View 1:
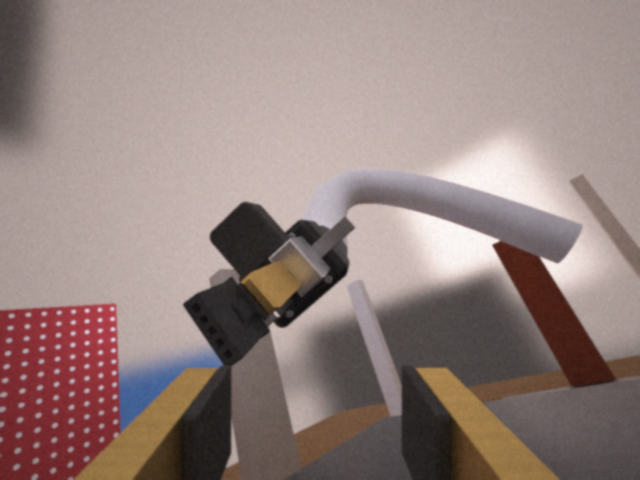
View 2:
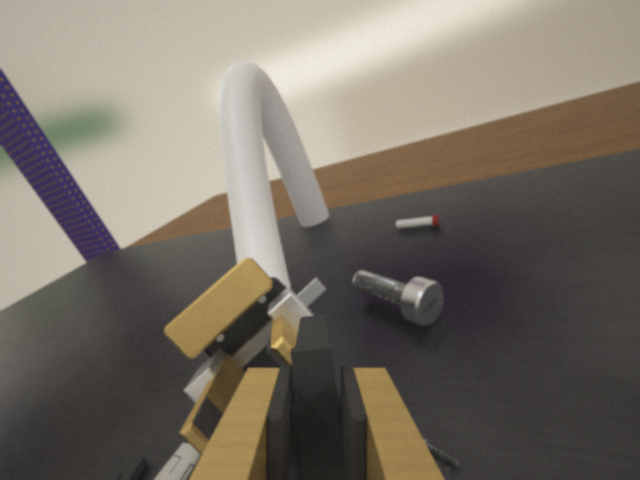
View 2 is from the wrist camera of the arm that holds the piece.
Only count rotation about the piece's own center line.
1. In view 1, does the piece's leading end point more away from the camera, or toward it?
toward
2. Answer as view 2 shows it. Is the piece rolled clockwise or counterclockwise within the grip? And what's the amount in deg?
counterclockwise, 6 degrees
